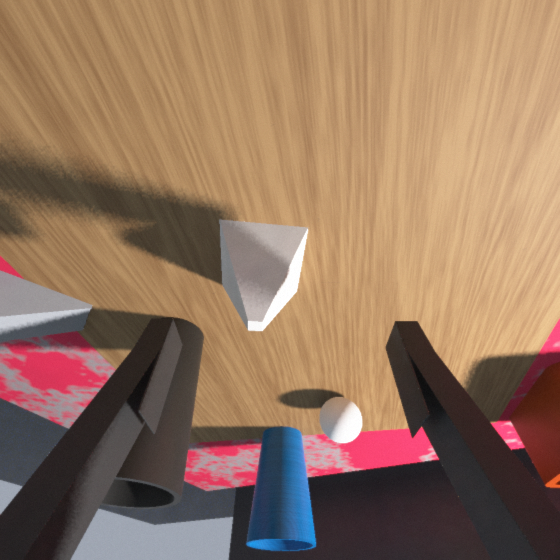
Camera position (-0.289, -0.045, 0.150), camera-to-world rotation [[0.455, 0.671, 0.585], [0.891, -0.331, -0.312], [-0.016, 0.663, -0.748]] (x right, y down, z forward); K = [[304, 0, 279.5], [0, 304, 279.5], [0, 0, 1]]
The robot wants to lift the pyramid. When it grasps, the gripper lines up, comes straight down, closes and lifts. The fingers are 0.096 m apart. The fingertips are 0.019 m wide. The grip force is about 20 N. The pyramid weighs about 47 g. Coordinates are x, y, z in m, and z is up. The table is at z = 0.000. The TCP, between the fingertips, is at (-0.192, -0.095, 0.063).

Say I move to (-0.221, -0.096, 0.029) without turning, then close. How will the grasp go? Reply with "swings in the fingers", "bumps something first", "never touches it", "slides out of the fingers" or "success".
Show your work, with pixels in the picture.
Open fingertips: (155, 243) and (354, 245)
Their height above the table: 0.029 m
Way in: clear.
Between the pads: nothing. They close 0.007 m to the side of it.
Answer: never touches it
